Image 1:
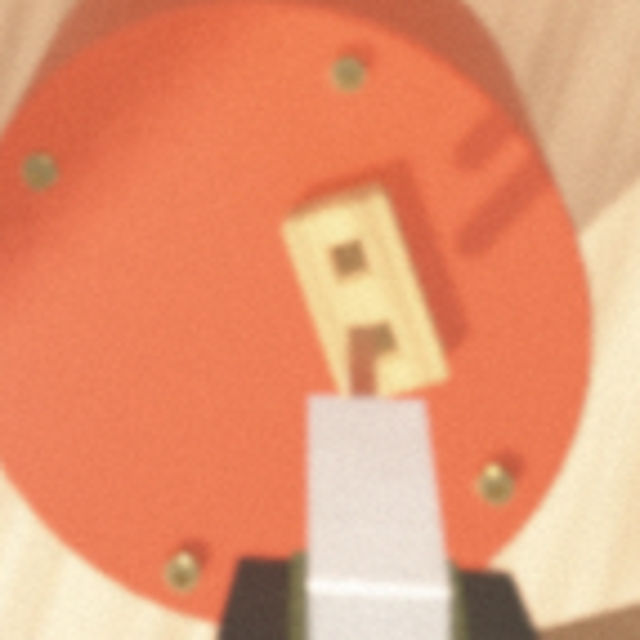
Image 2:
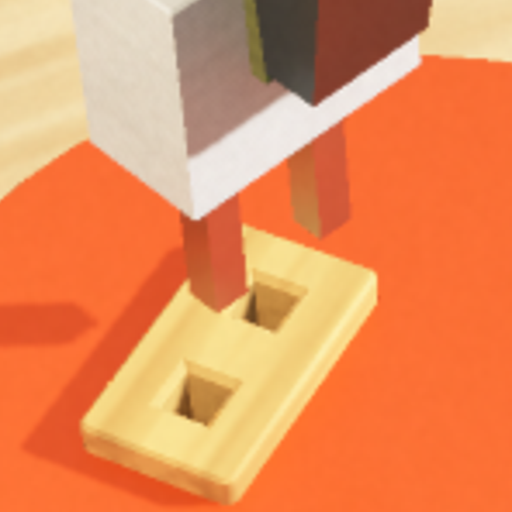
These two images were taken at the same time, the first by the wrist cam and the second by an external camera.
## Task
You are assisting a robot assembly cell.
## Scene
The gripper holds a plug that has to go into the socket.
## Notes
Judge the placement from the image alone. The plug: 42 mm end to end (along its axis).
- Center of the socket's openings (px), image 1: (365, 301)
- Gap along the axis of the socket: 9.1 mm
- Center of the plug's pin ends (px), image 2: (270, 255)
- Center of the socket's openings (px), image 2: (230, 346)
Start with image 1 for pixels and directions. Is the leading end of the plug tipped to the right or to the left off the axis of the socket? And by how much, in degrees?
0.0°
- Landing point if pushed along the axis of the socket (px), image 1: (357, 333)
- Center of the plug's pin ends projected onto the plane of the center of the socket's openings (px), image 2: (277, 326)
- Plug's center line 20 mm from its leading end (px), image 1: (368, 515)
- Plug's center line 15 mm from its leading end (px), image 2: (258, 133)
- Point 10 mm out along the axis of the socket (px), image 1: (369, 353)
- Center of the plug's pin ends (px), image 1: (360, 382)
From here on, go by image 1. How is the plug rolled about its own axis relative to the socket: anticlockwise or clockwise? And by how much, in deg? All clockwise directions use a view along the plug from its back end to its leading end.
Clockwise, 18.7°
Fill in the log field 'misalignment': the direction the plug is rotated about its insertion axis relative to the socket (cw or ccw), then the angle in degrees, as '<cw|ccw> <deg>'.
cw 18.7
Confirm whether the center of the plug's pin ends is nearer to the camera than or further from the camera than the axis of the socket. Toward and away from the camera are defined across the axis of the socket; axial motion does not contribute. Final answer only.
Further
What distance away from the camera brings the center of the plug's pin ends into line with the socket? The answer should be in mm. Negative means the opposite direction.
-4.5
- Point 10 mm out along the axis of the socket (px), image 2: (221, 269)
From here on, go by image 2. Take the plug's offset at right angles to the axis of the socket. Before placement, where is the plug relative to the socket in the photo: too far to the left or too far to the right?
It's too far to the right.
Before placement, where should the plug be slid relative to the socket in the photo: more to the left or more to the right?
It should be slid more to the left.
